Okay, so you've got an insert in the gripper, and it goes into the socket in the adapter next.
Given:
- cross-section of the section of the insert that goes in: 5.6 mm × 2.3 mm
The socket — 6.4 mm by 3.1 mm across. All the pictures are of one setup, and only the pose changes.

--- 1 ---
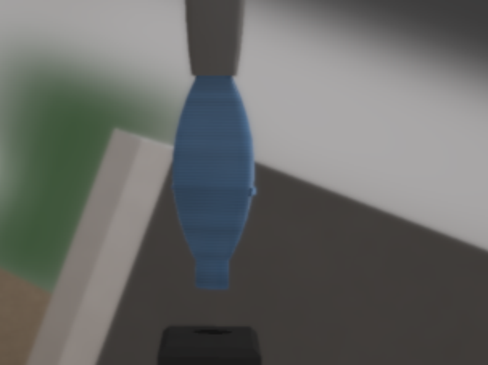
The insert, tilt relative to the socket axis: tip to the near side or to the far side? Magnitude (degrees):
0°
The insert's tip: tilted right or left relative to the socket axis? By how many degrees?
0°
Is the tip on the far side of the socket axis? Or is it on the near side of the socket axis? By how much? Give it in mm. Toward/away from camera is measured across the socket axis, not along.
2 mm to the near side
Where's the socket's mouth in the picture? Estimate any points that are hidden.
[212, 331]
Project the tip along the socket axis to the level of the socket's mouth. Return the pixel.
[210, 334]
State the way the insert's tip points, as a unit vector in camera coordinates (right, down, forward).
[-0.01, 1.00, 0.06]

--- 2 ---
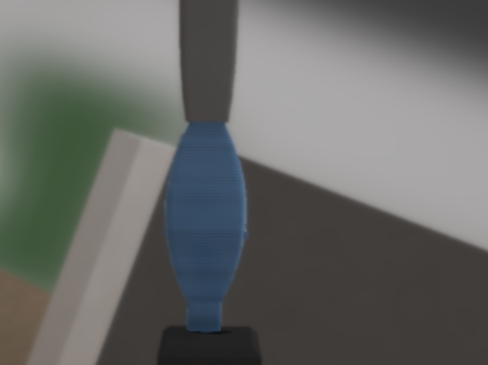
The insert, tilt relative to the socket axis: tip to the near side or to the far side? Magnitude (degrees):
3° to the near side
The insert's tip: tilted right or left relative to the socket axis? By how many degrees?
0°
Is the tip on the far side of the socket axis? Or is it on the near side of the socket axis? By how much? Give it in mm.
0 mm
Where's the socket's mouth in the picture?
[212, 331]
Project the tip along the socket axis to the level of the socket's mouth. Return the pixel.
[203, 331]
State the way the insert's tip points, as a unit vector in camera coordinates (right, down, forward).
[-0.02, 1.00, 0.01]

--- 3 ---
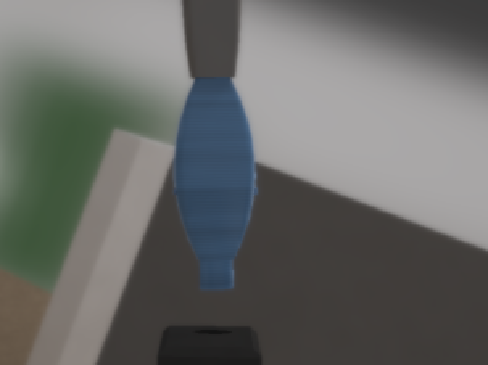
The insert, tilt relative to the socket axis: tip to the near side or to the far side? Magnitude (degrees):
1° to the near side
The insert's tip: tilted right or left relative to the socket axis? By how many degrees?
2° right
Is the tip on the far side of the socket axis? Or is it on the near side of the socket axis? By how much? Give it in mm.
1 mm to the near side
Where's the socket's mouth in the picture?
[212, 331]
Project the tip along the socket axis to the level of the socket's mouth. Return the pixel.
[215, 333]
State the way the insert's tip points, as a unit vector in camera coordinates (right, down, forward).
[0.02, 1.00, 0.05]

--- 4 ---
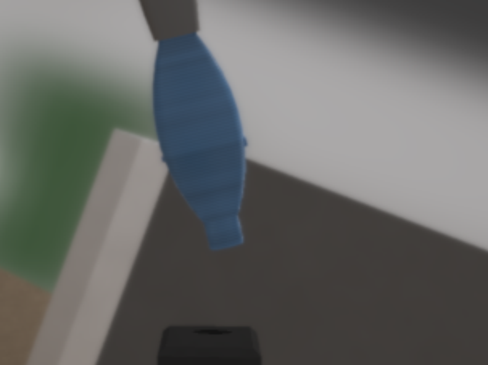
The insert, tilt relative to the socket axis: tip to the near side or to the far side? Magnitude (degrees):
9° to the far side
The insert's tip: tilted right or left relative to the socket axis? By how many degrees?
14° right
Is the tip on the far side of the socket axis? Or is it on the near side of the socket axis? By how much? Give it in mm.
3 mm to the near side
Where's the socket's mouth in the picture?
[212, 331]
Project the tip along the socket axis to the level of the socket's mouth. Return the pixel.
[225, 337]
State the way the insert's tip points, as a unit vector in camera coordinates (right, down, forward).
[0.22, 0.95, 0.21]

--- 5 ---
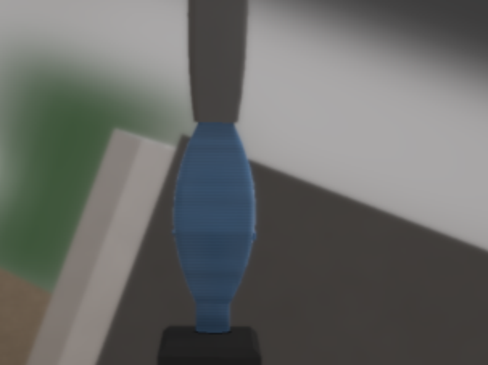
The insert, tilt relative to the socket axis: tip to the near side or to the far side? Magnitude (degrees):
0°
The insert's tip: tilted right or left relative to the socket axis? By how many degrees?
0°
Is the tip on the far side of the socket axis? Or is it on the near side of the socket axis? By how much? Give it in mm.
0 mm
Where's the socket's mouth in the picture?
[212, 331]
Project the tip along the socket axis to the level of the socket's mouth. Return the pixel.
[212, 331]
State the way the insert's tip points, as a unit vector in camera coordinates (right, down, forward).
[-0.02, 1.00, 0.06]

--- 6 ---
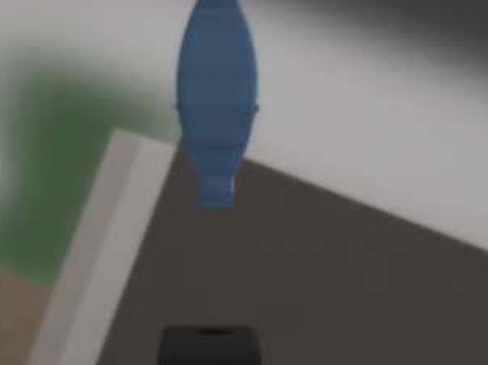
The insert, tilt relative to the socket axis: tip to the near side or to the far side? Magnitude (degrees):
0°
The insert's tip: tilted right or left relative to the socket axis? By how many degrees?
0°
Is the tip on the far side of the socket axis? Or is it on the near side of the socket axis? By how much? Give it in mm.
0 mm
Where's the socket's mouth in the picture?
[212, 331]
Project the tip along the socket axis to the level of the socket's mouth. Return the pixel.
[213, 332]
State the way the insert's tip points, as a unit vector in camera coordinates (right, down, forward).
[-0.01, 1.00, 0.06]

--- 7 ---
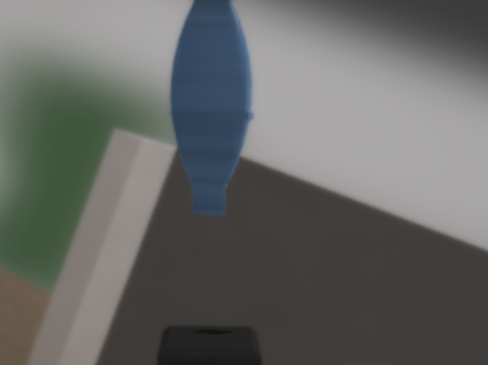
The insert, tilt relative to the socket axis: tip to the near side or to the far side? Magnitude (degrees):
1° to the far side
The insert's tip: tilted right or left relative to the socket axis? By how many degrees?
0°
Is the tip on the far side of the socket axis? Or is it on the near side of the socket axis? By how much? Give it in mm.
2 mm to the near side
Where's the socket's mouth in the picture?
[212, 331]
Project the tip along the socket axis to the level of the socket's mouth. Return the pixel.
[206, 334]
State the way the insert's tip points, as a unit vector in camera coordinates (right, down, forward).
[-0.02, 1.00, 0.07]

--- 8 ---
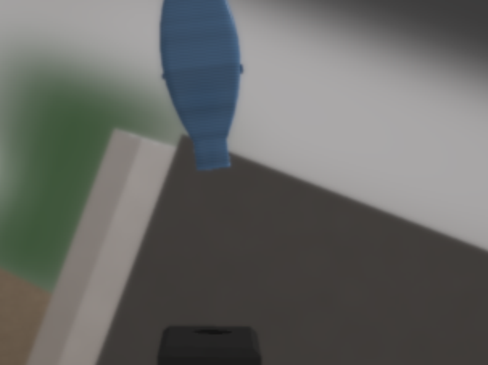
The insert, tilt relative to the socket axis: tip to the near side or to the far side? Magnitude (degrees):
7° to the near side
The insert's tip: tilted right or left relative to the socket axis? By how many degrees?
8° right
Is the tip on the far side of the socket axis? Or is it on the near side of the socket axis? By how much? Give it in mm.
2 mm to the far side
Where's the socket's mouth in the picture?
[212, 331]
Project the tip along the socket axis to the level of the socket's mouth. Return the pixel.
[210, 328]
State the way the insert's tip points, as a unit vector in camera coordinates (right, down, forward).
[0.11, 0.99, -0.06]
